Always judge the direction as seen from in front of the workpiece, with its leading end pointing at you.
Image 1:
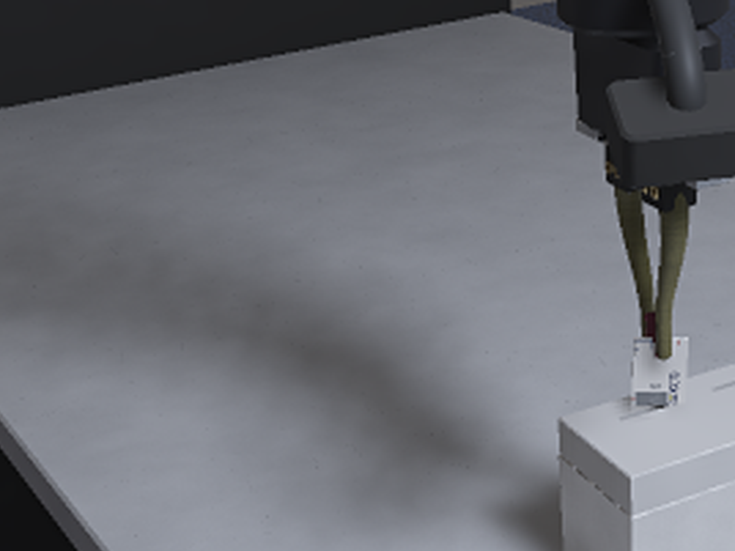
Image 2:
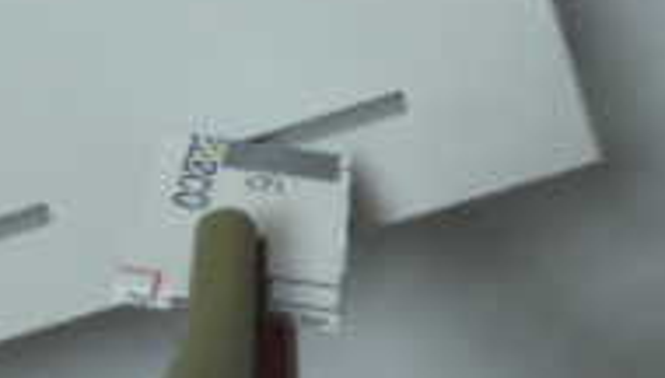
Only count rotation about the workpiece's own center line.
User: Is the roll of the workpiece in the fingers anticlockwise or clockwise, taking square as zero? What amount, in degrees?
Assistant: 26° anticlockwise
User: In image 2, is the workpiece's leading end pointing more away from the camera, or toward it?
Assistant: away
